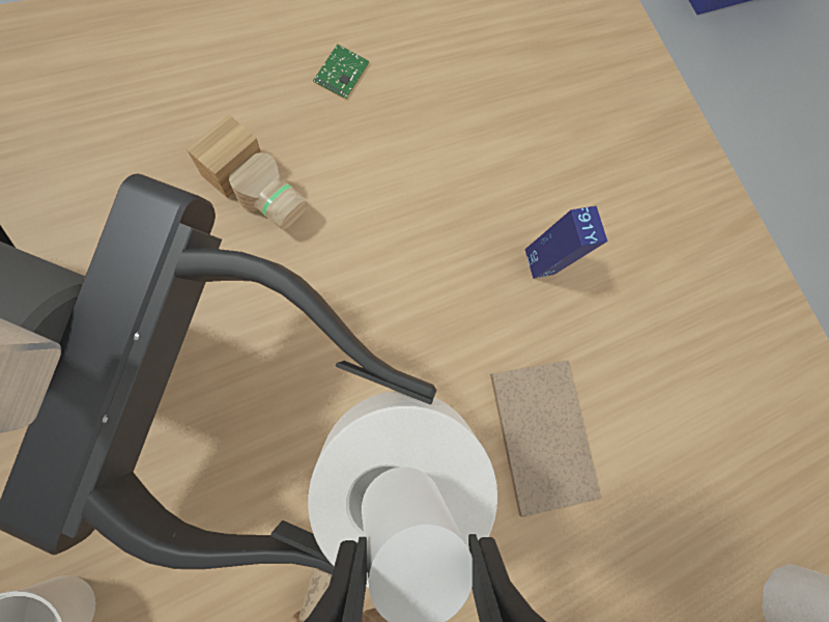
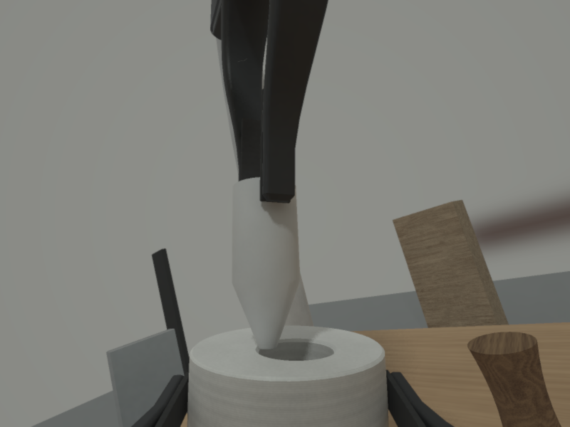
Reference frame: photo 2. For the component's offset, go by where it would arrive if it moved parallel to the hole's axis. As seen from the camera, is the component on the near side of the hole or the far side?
near
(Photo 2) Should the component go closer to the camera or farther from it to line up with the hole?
Farther
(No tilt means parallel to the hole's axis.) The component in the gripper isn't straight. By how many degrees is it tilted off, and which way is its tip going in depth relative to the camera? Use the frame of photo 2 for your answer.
5°, tip toward the camera
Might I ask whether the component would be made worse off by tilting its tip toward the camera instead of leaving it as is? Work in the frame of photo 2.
Yes
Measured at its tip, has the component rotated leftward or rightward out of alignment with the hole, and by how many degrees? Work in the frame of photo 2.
Rightward, 2°
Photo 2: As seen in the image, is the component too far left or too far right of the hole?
Too far left
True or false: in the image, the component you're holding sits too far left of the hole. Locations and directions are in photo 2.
True
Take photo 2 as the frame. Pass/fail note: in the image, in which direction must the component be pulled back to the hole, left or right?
Right
